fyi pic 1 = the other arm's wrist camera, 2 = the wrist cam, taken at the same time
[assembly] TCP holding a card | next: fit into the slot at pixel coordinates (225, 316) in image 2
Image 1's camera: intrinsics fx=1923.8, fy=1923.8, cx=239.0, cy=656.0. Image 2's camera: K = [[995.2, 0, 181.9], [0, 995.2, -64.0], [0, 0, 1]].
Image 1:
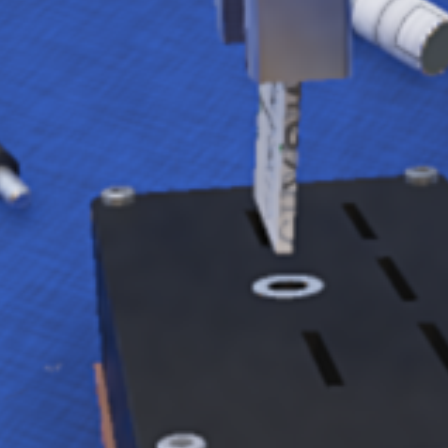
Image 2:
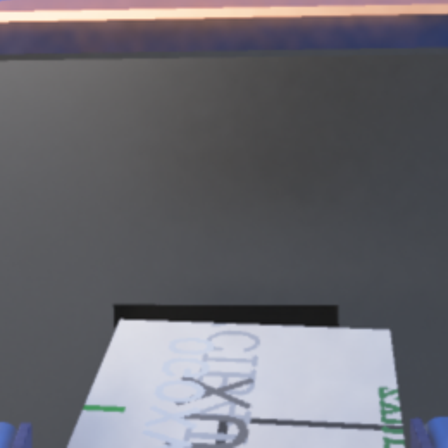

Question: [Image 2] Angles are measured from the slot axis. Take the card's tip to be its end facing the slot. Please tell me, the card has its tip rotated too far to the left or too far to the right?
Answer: Too far to the right.
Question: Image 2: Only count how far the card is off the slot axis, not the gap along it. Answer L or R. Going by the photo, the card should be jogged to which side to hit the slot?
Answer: L
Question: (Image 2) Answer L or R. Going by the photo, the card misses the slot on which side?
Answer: R
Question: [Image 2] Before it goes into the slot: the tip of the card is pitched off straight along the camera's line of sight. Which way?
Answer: Toward the lens
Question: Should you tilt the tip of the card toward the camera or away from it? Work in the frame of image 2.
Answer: away
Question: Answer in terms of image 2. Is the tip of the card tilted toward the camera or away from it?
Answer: toward
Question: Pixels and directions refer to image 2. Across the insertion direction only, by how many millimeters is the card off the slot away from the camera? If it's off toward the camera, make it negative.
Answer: -6.5 mm
